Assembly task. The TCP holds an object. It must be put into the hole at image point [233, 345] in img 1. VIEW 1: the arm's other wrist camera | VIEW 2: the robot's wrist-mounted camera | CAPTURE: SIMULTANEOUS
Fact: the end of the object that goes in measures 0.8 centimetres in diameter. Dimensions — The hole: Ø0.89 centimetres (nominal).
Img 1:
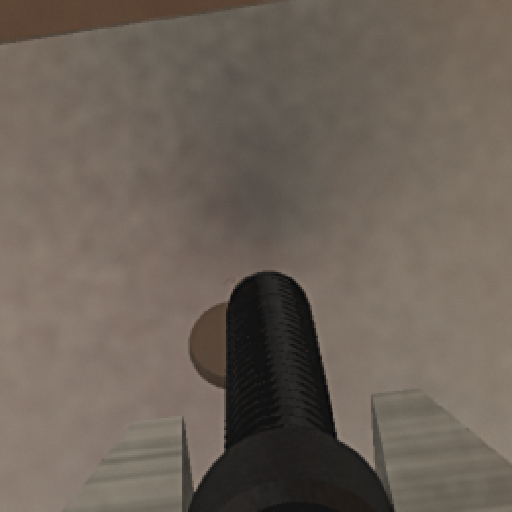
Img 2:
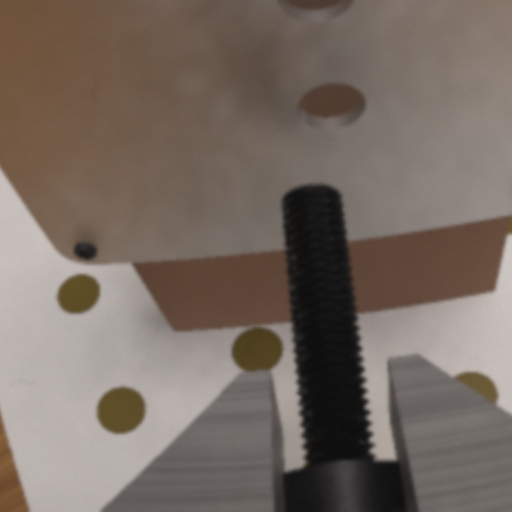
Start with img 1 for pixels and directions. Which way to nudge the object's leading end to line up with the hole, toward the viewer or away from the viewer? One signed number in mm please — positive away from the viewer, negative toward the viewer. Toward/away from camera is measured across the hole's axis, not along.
7.2
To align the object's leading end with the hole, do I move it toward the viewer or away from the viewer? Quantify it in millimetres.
Away, 7.2 mm
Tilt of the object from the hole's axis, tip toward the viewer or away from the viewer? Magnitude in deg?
Away, 5.2 deg
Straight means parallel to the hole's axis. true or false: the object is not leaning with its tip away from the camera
false
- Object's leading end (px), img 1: (268, 312)
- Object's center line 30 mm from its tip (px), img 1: (286, 494)
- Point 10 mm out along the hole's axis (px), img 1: (235, 401)
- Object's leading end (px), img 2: (311, 198)
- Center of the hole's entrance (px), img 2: (331, 107)
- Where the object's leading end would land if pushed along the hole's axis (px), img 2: (306, 144)
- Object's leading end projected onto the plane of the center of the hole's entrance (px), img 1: (263, 270)
